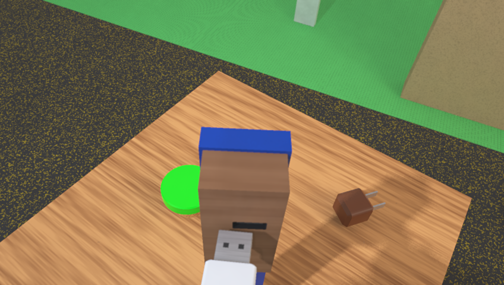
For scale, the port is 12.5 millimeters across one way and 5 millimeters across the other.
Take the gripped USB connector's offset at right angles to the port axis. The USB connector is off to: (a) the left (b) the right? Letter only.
a
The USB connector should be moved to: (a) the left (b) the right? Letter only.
b
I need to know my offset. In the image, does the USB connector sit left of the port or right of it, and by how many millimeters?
Left of it, 5 mm
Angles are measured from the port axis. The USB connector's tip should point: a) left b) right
a
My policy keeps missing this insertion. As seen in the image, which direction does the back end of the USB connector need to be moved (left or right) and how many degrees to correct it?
Right, 5.2 degrees
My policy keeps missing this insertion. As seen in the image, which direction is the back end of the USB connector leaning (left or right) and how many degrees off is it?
Left, 5.2 degrees
